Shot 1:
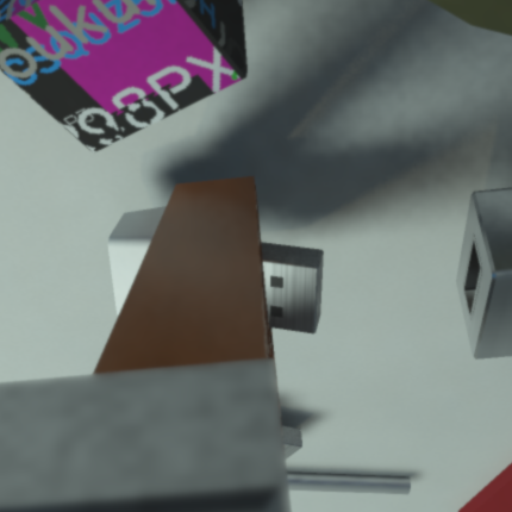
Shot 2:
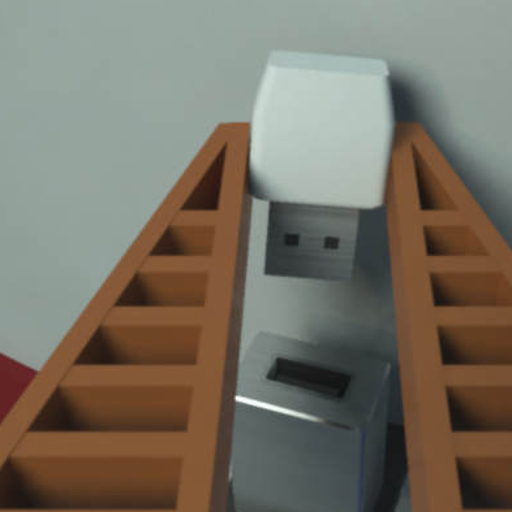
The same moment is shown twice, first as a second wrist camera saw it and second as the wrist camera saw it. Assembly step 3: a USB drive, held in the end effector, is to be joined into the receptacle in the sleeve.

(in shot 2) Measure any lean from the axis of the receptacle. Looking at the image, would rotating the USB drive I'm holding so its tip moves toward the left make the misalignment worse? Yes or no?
Yes
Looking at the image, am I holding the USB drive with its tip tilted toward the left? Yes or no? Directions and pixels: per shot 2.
Yes
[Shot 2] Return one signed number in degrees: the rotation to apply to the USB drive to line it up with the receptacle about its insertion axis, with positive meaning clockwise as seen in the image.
19
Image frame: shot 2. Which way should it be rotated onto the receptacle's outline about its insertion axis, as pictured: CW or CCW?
CW
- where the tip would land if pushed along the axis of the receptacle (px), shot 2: (308, 377)
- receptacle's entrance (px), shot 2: (308, 377)
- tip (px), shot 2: (307, 271)
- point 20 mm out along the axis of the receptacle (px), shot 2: (307, 278)
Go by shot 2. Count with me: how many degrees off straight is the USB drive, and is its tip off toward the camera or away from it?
15 degrees, toward the camera.
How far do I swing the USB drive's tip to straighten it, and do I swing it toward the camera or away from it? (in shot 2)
15°, away from the camera
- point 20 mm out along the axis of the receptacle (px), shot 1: (328, 292)
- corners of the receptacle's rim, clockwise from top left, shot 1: (474, 238), (481, 267), (470, 316), (464, 289)
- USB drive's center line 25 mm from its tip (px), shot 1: (150, 269)
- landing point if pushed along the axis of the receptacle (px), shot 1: (472, 278)
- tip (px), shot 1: (319, 292)
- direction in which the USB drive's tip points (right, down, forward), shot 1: [0.97, 0.13, -0.22]
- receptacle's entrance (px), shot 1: (472, 278)
